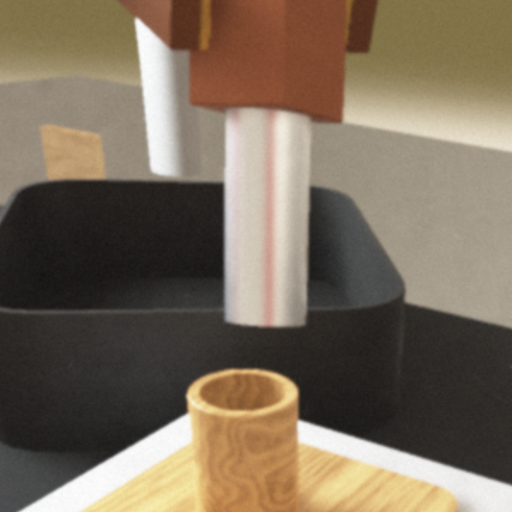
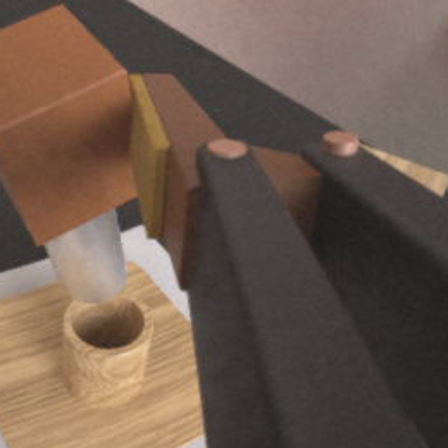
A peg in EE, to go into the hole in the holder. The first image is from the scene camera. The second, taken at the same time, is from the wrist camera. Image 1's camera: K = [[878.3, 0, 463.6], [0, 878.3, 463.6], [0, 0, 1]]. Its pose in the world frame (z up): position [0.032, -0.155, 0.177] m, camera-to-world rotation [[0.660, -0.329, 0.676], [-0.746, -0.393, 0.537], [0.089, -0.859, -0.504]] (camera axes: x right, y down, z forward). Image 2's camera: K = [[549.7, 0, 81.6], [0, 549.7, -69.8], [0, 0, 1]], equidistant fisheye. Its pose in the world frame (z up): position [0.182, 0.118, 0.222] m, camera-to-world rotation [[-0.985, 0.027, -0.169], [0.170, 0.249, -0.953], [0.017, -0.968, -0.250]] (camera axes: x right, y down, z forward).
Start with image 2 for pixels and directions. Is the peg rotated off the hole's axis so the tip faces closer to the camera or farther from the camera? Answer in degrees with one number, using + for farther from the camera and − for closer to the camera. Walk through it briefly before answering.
If it were straight, the peg would be seen about 40° from end-on
It's seen about 27° from end-on
Its top leans 40 - 27 = 13° closer to the camera, so its tip points farther from the camera
=> +13
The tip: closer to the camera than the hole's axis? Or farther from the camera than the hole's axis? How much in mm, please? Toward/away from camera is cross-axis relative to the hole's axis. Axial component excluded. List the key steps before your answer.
Image 2: tip at [93, 274], hole at [108, 320]
Image 1: tip at [265, 322], hole at [243, 391]
Let g be the gap along the axis, d the offset away from image 2's camera, and s the offset to the right in image 2
s ≈ -5.2 mm
In image 2 it looks 13.9 mm out along the axis: 0.57 g + 0.82 d + 0.02 s = 13.9
In image 1 it looks 17.0 mm out along the axis: 0.9 g - 0.41 d - 0.16 s = 17.0
Solving: g = 19.6 mm, d = 3.5 mm
=> Farther, 3.5 mm
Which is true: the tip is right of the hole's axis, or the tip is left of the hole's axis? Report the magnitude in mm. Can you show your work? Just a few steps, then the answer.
Tip at [93, 274], hole at [108, 320]
Gap along the axis ≈ 19.6 mm
Pushed straight in, it lands at [91, 311]
Its miss has a component of 17.0 px left
Scale that way ≈ 3.26 px/mm
Offset = 17.0 / 3.26 = 5.2 mm
=> Left, 5.2 mm
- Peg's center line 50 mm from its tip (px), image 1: [268, 107]
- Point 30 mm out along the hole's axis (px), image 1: [238, 279]
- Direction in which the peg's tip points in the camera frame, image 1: [-0.07, 0.97, 0.24]
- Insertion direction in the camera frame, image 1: [-0.09, 0.86, 0.50]
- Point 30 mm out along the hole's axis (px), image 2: [113, 261]
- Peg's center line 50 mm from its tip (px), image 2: [64, 178]
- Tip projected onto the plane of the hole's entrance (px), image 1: [267, 393]
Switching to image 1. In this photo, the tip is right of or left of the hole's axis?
Right
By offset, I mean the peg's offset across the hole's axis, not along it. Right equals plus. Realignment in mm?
-6.1 mm
